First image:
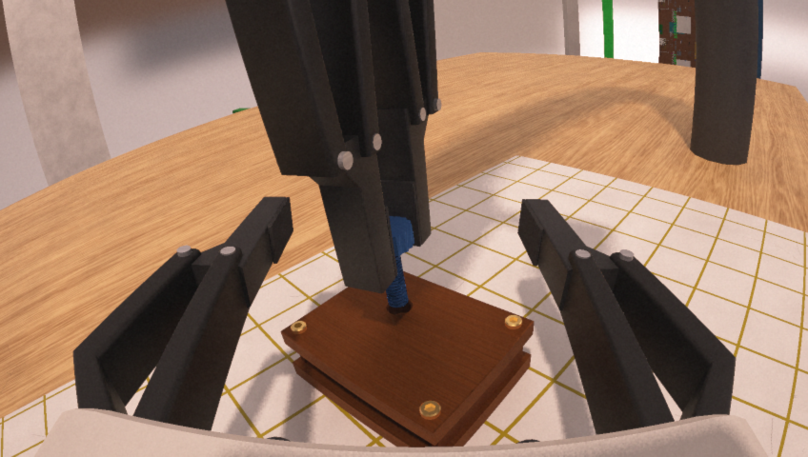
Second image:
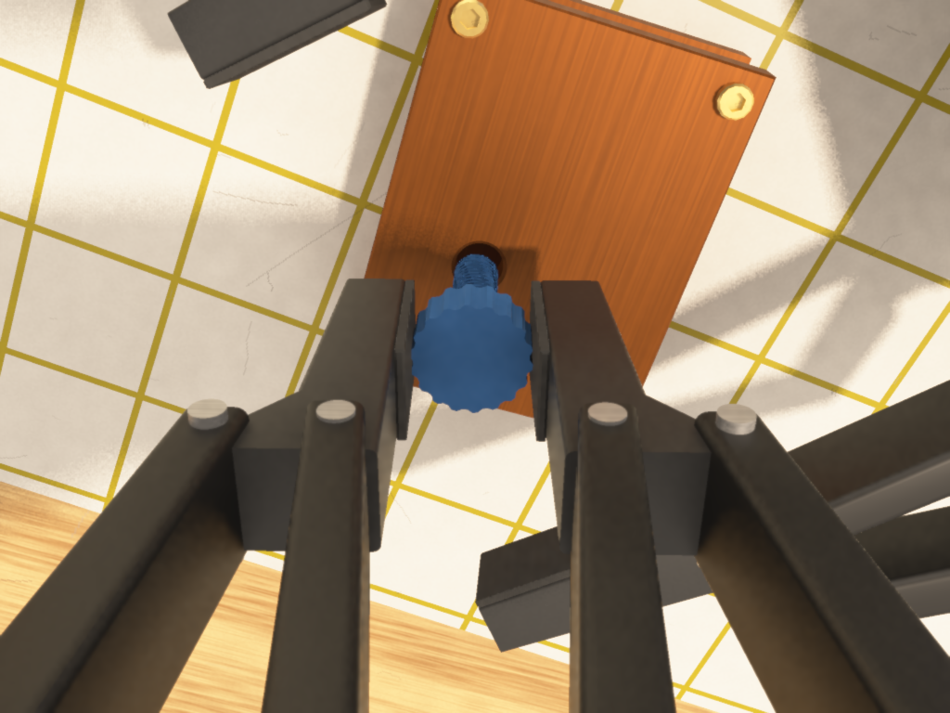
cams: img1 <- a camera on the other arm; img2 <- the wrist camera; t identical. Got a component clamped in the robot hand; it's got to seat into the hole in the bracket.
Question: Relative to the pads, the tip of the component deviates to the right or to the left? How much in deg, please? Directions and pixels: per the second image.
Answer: 1° right
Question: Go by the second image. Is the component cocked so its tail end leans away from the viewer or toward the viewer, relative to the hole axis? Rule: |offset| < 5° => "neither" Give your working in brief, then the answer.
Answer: Tip at (476, 273)
30 mm back along its center line: (471, 354)
If it were straight, that would be at (475, 346)
The difference has a component of 8.0 px away from the viewer
At about 5.75 px/mm, that's 8.0 / 5.75 = 1.4 mm
Its tail end leans asin(1.4 / 30) = 3° that way, so its tip points toward the viewer
Final answer: neither
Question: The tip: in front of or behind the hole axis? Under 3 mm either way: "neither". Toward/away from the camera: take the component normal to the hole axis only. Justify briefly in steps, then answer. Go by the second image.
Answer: The second image: tip at (476, 273), hole at (479, 267)
The first image: tip at (398, 302), hole at (399, 306)
Let g be the gap along the axis, d the offset away from the second image's camera, and s the offset to the right in the second image
s ≈ -0.6 mm
In the second image it looks 1.1 mm out along the axis: 0.37 g + 0.93 d = 1.1
In the first image it looks 1.7 mm out along the axis: 0.79 g + 0.31 d - 0.52 s = 1.7
Solving: g = 1.5 mm, d = 0.6 mm
Final answer: neither
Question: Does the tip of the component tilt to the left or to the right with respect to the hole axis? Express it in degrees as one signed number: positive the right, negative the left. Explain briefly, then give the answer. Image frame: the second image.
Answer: Tip at (476, 273)
30 mm back along its center line: (471, 354)
If it were straight, that would be at (475, 346)
The difference has a component of 4.4 px to the left
At about 6.43 px/mm, that's 4.4 / 6.43 = 0.7 mm
Its tail end leans asin(0.7 / 30) = 1° that way, so its tip points to the right
Final answer: +1
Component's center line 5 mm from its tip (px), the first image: (396, 291)
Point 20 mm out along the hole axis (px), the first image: (392, 262)
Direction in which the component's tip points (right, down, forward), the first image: [0.15, 0.89, 0.42]
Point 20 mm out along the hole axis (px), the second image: (479, 312)
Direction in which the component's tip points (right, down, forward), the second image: [0.03, -0.49, 0.87]
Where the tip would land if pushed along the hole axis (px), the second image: (476, 270)
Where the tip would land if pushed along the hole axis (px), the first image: (398, 305)
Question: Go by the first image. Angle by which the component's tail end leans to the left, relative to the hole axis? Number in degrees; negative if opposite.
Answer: +2
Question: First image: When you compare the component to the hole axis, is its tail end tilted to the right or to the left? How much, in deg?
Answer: 2° left
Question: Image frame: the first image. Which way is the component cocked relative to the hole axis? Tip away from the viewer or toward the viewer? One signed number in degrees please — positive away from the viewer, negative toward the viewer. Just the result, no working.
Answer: -2
